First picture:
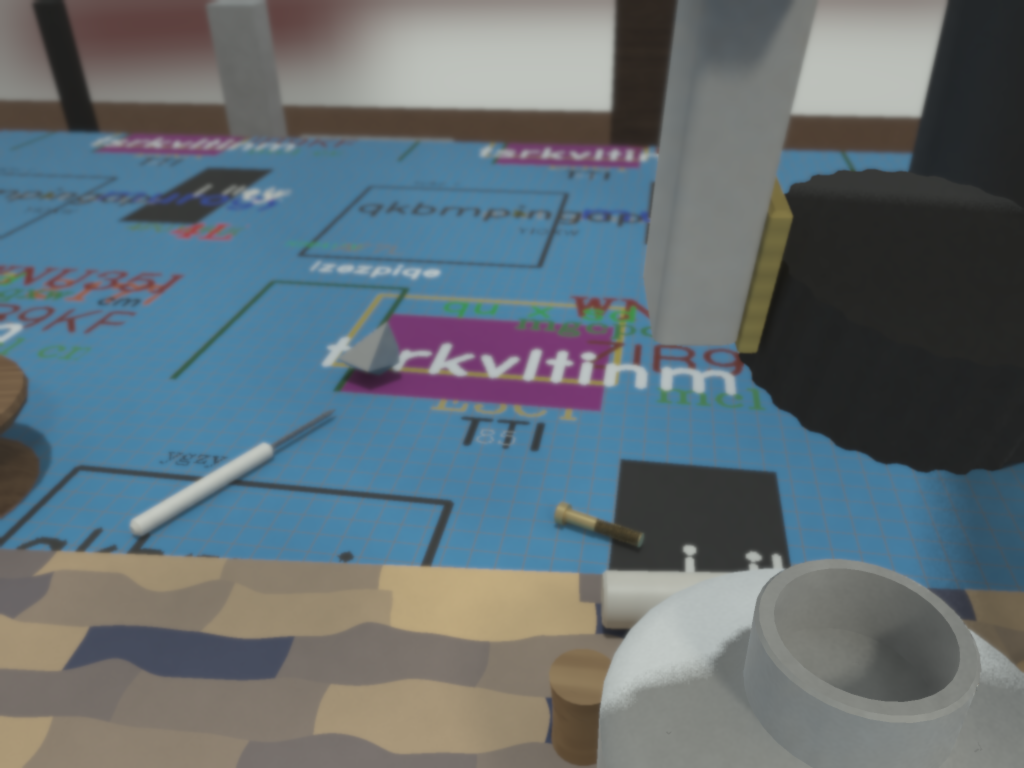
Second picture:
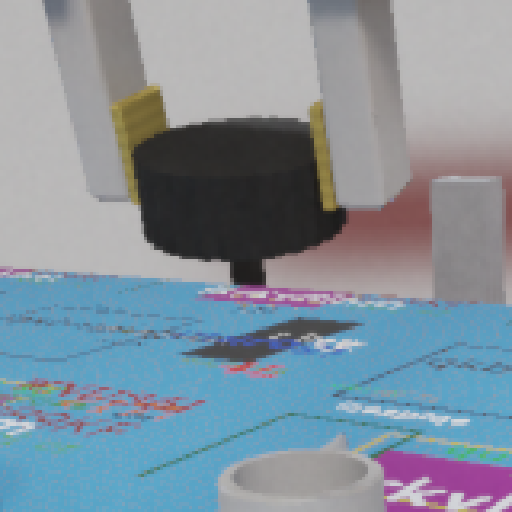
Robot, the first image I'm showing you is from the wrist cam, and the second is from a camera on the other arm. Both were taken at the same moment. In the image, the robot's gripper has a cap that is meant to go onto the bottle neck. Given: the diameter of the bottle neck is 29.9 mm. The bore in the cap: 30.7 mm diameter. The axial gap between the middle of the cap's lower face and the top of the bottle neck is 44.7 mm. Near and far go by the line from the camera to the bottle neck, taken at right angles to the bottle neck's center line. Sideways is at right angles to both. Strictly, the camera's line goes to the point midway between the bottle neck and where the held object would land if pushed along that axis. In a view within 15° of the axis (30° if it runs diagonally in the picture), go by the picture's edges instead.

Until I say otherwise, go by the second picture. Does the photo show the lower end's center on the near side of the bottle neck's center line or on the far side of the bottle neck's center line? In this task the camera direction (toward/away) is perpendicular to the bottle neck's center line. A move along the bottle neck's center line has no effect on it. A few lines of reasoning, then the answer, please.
The second picture: lower end at (246, 224), bottle neck at (300, 472)
The first picture: lower end at (888, 357), bottle neck at (864, 629)
Let g be the gap along the axis, d the offset away from the second picture's camera, and s the offset to the right in the second picture
s ≈ -6.4 mm
In the second picture it looks 43.0 mm out along the axis: 0.95 g + 0.31 d = 43.0
In the first picture it looks -4.9 mm across the axis (right is positive): -0.85 d + 0.53 s = -4.9
Solving: g = 44.7 mm, d = 1.8 mm
So: Far side
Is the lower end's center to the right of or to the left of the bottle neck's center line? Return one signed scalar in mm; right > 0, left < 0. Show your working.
Lower end at (246, 224), bottle neck at (300, 472)
Gap along the axis ≈ 44.7 mm
Pushed straight on, it lands at (264, 472)
Its miss has a component of 35.9 px left
Scale that way ≈ 5.58 px/mm
Offset = 35.9 / 5.58 = 6.4 mm
So: -6.4
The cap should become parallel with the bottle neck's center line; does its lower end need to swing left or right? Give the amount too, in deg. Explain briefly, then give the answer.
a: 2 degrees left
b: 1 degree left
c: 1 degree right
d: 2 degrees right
Lower end at (246, 224)
10 mm back along its center line: (240, 167)
If it were straight, that would be at (242, 165)
The difference has a component of 1.6 px left
At about 6.01 px/mm, that's 1.6 / 6.01 = 0.3 mm
Its rear end leans asin(0.3 / 10) = 2° that way, so its lower end points right
So: a
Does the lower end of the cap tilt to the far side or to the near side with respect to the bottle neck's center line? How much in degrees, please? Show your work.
If it were straight, the cap would be seen about 83° from end-on
It's seen about 70° from end-on
Its rear end leans 83 - 70 = 13° to the near side, so its lower end points to the far side
So: 13 degrees to the far side
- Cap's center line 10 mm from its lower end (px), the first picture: (924, 284)
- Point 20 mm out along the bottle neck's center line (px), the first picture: (894, 519)
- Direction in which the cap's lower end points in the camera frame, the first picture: [-0.07, 0.73, 0.68]
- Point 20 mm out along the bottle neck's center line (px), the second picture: (293, 364)
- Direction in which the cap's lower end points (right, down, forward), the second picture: [0.02, 0.87, 0.49]
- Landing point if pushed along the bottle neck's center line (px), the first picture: (821, 637)
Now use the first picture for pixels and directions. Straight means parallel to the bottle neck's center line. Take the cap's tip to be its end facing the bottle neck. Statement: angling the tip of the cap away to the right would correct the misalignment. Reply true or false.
true
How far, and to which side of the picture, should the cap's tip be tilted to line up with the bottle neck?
10° to the right
